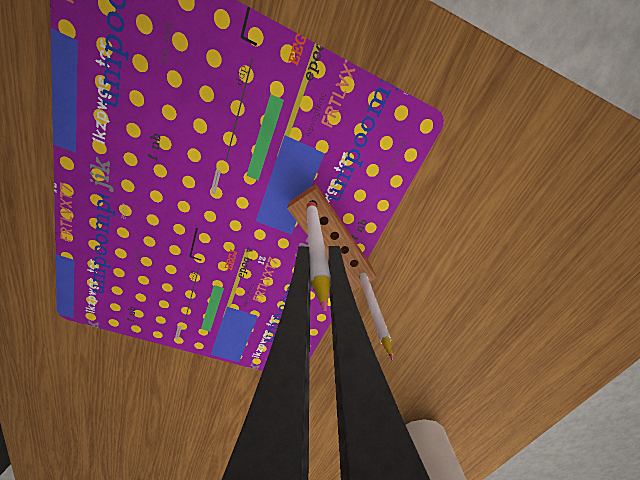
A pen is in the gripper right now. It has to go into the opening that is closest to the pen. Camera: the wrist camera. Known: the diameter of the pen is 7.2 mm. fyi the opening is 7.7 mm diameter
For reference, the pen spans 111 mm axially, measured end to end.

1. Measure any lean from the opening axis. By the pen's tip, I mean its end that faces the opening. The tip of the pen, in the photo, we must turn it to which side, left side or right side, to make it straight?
right
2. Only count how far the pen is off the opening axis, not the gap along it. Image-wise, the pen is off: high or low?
High
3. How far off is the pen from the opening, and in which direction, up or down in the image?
4.9 mm up
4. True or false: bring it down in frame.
True
